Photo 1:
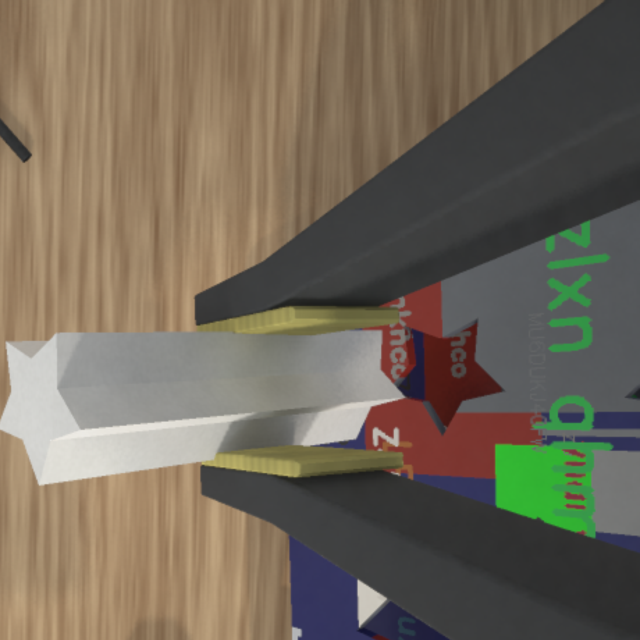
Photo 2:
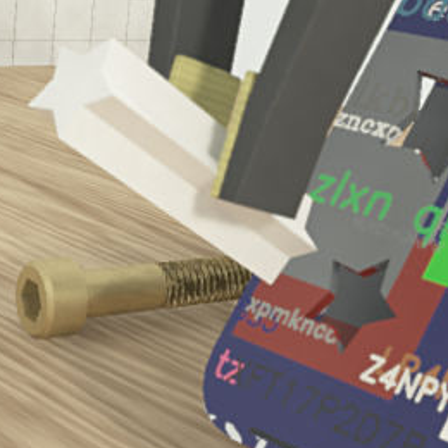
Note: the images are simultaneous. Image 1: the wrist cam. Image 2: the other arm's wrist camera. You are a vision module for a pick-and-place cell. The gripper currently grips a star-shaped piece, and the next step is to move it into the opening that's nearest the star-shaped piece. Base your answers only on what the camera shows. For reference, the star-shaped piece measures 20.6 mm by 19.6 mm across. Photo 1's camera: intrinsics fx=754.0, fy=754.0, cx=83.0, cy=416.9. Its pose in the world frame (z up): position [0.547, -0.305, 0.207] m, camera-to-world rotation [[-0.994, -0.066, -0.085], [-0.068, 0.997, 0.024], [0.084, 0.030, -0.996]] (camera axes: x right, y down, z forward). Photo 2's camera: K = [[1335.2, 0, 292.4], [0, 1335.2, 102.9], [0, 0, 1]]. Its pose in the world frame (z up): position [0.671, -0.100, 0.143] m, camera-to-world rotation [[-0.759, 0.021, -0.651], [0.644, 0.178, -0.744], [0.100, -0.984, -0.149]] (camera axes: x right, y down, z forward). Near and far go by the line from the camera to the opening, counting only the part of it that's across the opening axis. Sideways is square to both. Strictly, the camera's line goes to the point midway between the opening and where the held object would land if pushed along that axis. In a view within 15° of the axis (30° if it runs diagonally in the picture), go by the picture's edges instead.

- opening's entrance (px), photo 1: [440, 373]
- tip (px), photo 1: [353, 380]
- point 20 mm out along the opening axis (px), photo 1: [391, 374]
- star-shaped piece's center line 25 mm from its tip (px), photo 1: [262, 387]
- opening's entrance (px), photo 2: [352, 301]
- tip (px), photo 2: [280, 237]
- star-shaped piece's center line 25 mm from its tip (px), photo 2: [215, 189]
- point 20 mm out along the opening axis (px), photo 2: [309, 264]
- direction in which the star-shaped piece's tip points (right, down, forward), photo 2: [0.52, 0.47, 0.71]
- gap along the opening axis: 34 mm
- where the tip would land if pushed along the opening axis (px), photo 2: [355, 302]
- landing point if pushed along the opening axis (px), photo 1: [440, 377]
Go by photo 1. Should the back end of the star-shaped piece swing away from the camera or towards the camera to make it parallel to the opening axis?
towards
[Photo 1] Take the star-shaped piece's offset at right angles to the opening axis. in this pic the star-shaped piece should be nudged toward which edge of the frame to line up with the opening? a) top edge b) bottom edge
a
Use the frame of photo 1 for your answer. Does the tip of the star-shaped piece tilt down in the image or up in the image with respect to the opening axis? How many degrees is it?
1° up
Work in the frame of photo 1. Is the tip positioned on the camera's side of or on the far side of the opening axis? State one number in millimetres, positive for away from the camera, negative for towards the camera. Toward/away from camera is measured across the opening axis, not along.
0
